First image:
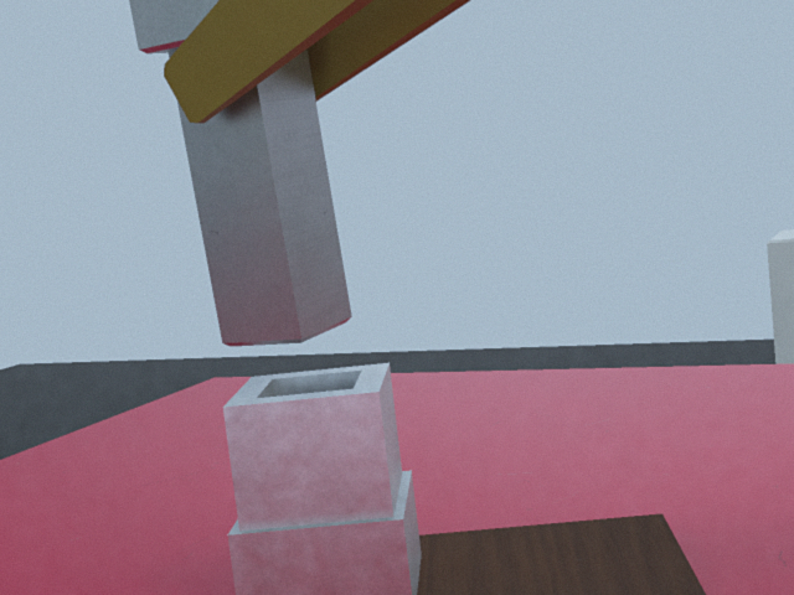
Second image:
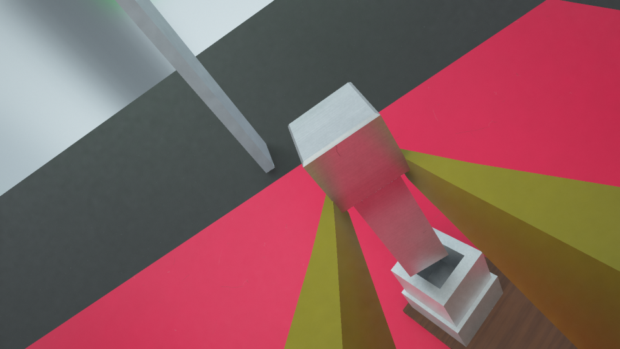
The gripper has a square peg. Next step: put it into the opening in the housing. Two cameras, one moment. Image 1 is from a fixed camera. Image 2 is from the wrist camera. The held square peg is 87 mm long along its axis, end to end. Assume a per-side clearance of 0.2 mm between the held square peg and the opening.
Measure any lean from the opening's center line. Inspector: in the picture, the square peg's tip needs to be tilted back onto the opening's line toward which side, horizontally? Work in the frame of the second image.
Left

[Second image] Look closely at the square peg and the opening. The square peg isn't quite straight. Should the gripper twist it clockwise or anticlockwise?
anticlockwise

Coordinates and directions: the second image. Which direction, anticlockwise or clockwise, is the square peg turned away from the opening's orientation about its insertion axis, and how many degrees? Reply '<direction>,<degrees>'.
clockwise,25

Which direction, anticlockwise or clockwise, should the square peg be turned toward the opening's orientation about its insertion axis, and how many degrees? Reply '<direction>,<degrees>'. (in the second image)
anticlockwise,25

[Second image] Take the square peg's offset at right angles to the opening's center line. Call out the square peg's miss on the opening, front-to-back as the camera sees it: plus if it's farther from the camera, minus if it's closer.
+1 mm

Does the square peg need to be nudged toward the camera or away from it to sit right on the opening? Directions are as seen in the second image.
Toward it

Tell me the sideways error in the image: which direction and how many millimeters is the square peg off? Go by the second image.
Left, 4 mm

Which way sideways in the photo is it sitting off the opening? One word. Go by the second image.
left

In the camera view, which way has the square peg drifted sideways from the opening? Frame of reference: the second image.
To the left
